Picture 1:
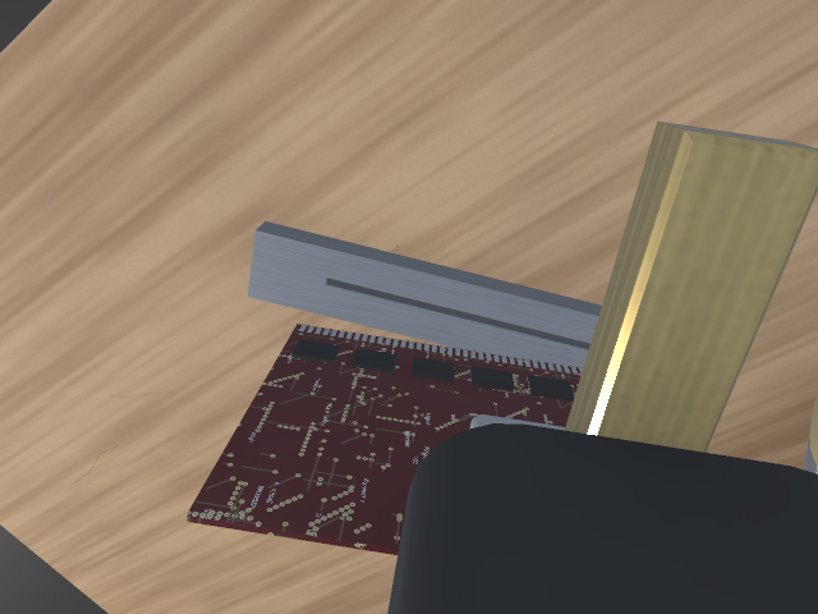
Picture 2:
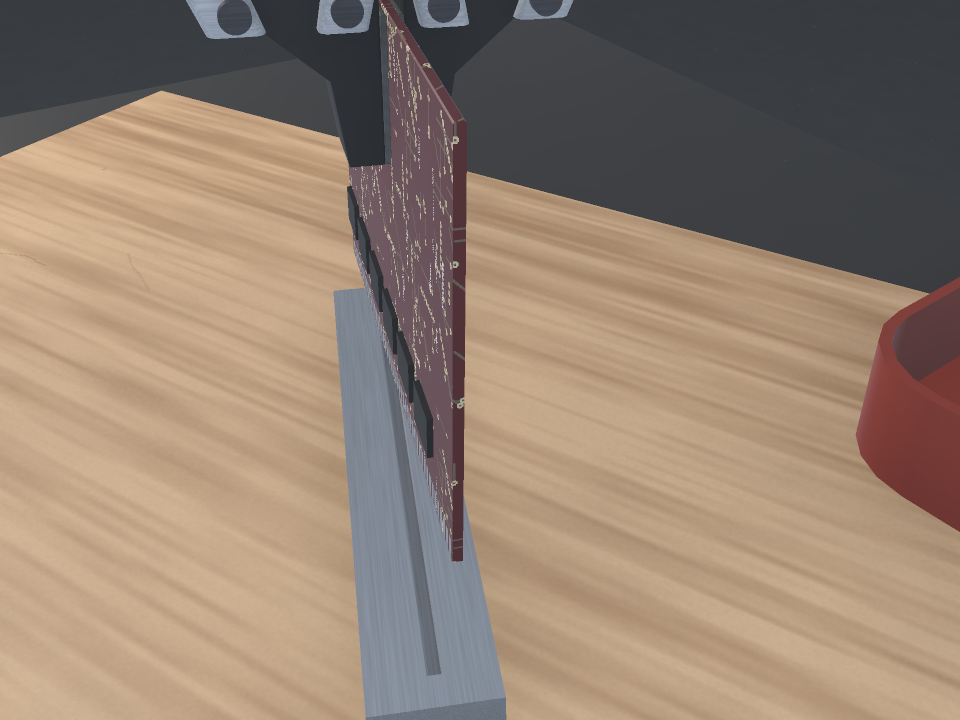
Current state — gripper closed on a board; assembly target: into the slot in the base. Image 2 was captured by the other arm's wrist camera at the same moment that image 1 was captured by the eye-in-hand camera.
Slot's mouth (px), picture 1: [486, 321]
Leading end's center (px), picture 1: [479, 354]
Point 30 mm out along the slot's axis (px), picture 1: [491, 377]
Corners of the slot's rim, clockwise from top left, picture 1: [334, 280], [639, 356], [637, 362], [332, 286]
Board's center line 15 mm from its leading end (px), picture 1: [481, 384]
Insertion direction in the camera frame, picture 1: [0.09, -0.43, 0.90]
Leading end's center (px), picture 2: [397, 376]
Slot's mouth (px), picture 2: [405, 471]
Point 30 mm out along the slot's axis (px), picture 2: [394, 342]
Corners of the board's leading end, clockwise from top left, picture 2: [355, 257], [362, 257], [459, 550], [448, 551]
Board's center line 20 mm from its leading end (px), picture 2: [394, 282]
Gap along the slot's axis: 20.5 mm
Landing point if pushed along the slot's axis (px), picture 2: [404, 461]
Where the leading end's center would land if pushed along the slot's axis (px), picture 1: [477, 318]

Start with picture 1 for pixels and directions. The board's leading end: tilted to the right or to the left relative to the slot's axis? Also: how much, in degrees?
1 degree left

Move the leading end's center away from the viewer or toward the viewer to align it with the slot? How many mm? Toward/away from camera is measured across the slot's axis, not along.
1.1 mm away

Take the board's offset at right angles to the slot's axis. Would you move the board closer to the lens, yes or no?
No

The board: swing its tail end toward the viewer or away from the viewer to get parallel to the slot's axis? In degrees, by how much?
2 degrees away

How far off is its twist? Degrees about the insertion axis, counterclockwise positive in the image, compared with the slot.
+6

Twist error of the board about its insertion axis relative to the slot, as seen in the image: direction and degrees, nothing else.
counterclockwise 6°
